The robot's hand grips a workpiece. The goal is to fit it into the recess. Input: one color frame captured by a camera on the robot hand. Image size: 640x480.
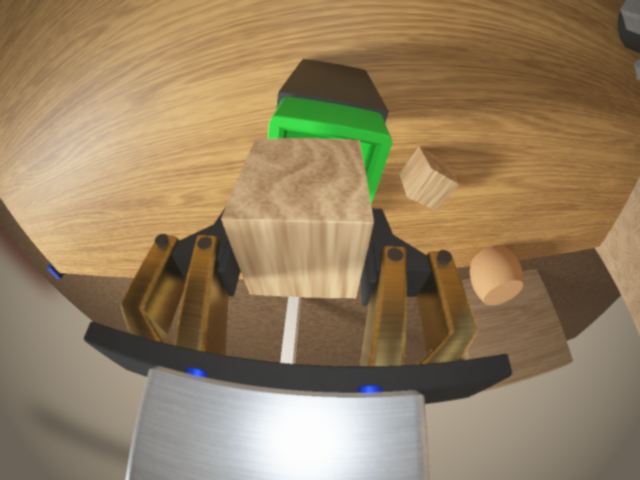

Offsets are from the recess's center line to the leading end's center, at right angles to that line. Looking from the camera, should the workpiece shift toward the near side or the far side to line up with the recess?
Far side
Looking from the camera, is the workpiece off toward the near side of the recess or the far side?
Near side
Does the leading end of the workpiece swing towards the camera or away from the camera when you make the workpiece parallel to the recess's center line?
away
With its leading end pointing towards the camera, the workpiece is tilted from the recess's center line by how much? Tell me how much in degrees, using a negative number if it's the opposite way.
+2
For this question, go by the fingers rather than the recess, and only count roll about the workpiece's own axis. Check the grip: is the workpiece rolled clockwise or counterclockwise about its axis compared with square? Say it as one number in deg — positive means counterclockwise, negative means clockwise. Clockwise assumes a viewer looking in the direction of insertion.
+1
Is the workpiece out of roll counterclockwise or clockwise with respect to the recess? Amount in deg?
counterclockwise, 9°
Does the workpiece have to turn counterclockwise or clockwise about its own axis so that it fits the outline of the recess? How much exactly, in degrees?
clockwise, 9°
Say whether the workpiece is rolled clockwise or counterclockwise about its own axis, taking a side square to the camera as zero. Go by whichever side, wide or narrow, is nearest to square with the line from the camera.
counterclockwise
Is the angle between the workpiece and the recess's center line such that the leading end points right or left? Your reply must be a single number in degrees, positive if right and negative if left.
-1
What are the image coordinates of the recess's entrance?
[322, 177]
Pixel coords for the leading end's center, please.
[307, 179]
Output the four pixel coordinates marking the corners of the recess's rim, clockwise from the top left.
[283, 131], [376, 147], [354, 215], [277, 203]
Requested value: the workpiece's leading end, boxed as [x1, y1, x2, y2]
[255, 138, 359, 215]
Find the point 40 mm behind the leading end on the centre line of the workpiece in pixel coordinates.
[299, 260]
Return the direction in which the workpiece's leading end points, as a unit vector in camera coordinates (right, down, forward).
[0.02, -0.73, 0.68]
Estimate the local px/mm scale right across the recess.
2.2
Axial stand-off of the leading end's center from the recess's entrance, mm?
11.0 mm
